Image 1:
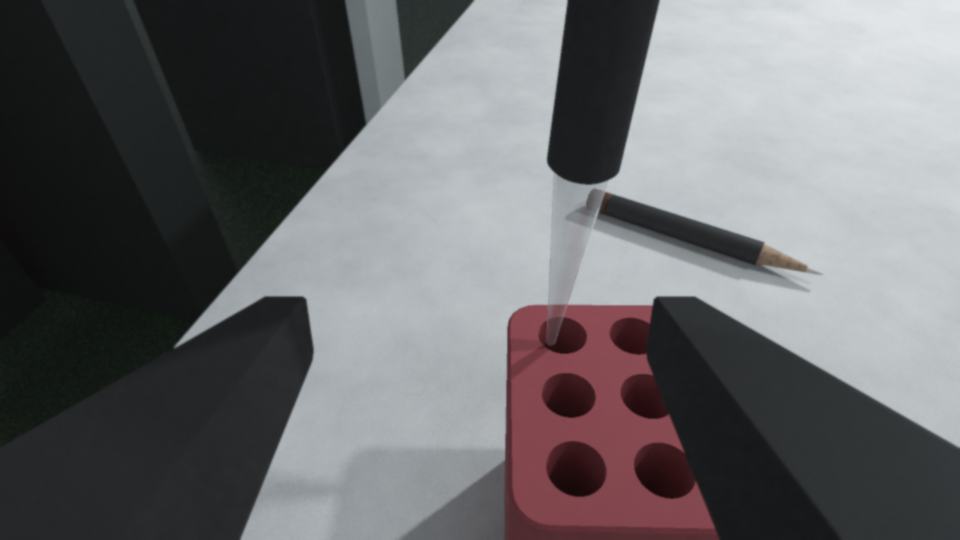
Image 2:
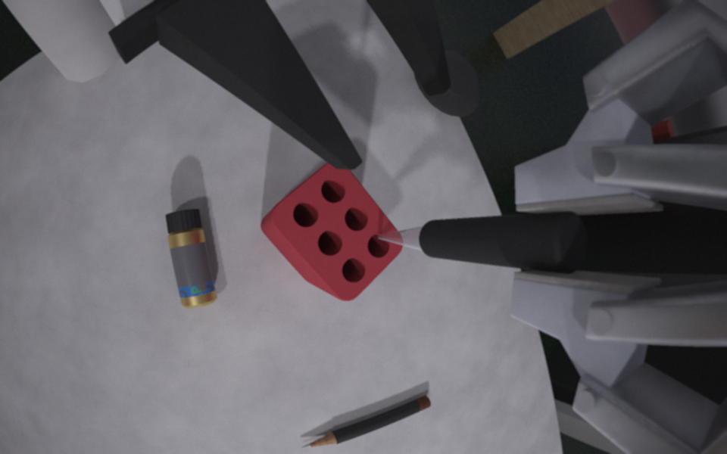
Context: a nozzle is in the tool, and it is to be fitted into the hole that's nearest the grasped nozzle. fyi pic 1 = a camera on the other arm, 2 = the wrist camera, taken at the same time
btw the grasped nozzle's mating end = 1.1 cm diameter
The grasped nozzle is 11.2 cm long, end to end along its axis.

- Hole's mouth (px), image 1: [562, 334]
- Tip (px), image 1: [550, 342]
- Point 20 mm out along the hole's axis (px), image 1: [569, 278]
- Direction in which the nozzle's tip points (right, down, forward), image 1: [-0.03, 0.74, 0.68]
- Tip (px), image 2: [379, 236]
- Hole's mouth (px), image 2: [378, 245]
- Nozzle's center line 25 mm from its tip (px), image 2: [401, 237]
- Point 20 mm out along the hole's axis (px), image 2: [396, 246]
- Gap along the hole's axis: 1 mm
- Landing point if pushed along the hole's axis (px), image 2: [379, 236]
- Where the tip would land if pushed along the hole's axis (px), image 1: [550, 344]
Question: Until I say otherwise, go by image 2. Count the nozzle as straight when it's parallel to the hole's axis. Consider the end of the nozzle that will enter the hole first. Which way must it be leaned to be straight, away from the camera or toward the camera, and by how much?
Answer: Toward the camera, 2°
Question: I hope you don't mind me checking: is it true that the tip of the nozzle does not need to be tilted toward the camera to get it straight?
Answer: No
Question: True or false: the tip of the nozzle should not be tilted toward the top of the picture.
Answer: True
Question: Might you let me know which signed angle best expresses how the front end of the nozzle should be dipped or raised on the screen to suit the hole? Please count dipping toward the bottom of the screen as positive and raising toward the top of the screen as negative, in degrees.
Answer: +2°
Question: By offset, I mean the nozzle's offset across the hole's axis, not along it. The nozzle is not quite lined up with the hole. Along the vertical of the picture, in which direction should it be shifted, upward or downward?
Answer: Downward
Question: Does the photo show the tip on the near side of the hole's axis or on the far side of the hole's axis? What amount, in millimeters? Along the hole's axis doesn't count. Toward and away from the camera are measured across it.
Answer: 0 mm
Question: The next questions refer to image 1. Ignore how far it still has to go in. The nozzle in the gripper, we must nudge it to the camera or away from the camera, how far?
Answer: Away from the camera, 4 mm.
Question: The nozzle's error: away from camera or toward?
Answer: Toward the camera.
